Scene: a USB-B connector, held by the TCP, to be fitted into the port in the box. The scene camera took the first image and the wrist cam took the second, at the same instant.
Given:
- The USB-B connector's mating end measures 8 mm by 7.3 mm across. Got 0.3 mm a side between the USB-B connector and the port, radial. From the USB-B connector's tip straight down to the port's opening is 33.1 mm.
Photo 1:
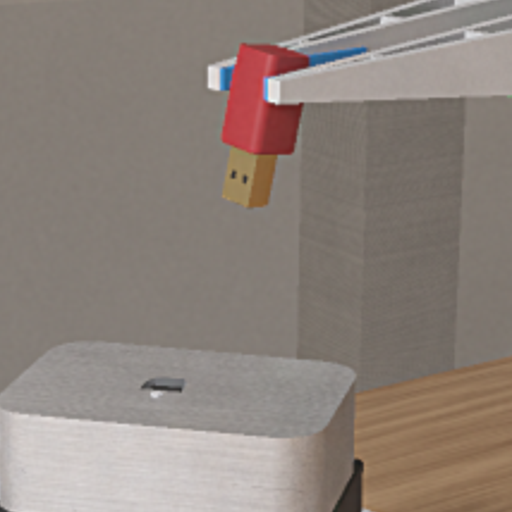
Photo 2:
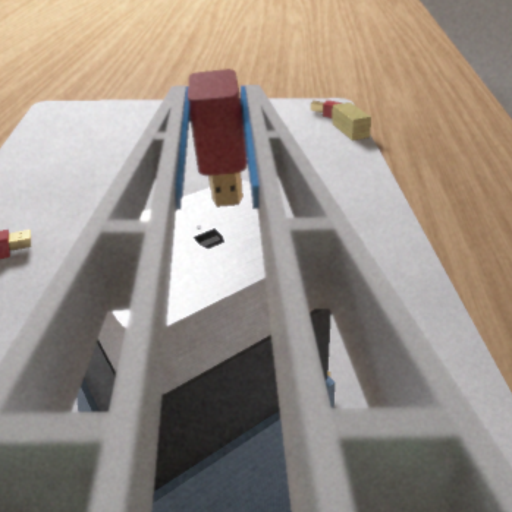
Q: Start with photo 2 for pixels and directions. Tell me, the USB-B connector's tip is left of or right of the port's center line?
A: right
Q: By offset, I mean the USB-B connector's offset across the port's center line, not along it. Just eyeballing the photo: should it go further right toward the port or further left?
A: It should go further left.
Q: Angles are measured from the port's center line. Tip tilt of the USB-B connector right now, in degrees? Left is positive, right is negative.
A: -6°
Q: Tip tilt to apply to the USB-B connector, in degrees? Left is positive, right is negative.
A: +6°
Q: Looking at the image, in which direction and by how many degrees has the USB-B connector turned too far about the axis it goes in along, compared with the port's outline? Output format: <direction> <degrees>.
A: clockwise 32
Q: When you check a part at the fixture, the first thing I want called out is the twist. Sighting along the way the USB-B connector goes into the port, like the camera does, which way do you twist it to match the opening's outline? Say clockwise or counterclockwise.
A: counterclockwise
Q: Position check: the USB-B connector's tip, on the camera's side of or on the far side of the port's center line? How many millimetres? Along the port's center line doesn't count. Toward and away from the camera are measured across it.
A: 27 mm to the camera's side
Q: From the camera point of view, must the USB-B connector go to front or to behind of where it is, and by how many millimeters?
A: To behind, 27 mm
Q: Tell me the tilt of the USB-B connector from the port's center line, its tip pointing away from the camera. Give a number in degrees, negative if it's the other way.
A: 8
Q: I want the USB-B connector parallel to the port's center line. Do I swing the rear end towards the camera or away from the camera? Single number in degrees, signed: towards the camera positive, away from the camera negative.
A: -8
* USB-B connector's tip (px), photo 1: (246, 202)
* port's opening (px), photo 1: (165, 384)
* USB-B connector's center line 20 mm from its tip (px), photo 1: (264, 111)
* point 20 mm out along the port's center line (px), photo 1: (165, 291)
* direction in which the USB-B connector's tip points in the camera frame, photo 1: [-0.21, 0.95, 0.25]
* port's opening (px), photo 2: (210, 239)
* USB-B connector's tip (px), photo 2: (227, 196)
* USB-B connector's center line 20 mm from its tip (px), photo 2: (218, 131)
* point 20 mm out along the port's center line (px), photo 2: (209, 182)
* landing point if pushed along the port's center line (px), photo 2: (228, 305)
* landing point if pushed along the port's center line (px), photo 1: (245, 350)
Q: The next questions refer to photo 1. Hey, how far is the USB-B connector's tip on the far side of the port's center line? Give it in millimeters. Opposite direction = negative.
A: 22
